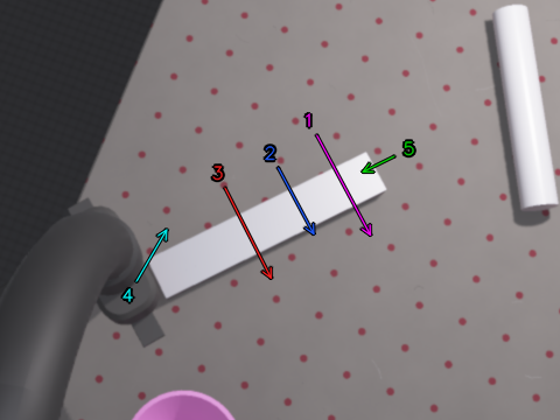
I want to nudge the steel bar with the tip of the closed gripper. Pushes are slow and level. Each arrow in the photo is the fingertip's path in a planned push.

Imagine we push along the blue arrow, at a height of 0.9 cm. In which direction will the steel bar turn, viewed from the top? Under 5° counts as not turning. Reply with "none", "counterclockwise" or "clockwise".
clockwise
